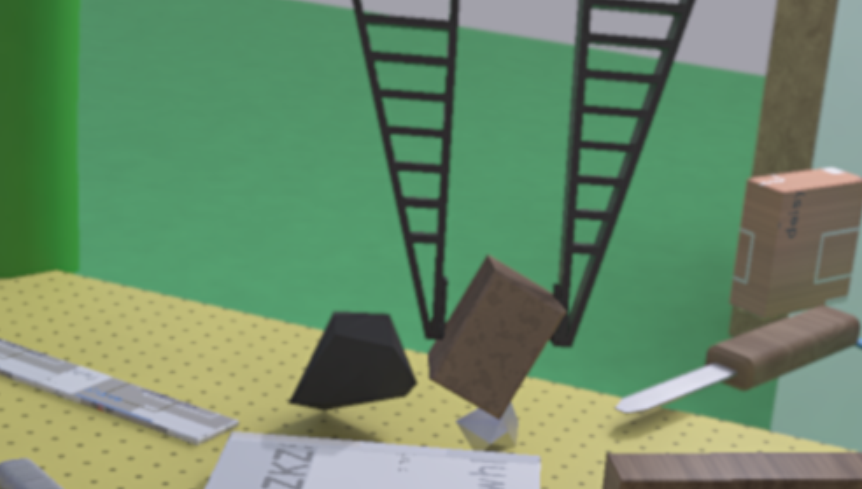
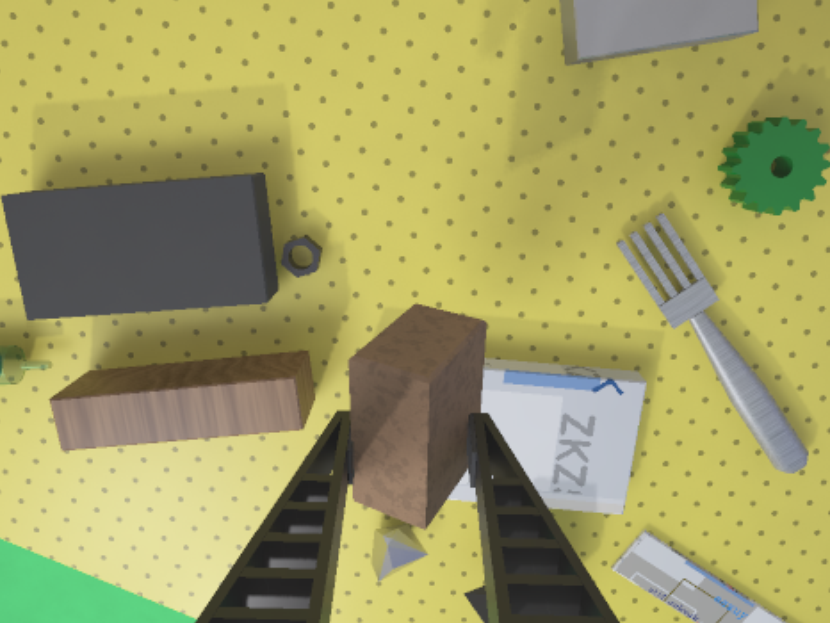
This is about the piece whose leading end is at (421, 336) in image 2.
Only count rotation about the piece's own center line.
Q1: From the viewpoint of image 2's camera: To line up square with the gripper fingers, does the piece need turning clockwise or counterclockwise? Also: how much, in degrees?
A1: counterclockwise, 27°
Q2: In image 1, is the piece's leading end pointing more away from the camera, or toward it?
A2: toward
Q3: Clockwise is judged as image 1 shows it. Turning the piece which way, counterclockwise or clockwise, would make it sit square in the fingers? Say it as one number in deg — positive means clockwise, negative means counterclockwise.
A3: -27
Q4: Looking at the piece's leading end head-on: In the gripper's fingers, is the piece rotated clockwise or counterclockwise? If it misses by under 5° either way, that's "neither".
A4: clockwise
